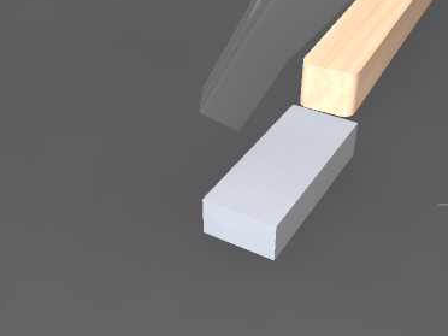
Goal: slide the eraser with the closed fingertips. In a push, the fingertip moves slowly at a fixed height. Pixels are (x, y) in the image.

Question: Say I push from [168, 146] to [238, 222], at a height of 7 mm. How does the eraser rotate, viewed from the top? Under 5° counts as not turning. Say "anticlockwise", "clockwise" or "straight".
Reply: anticlockwise
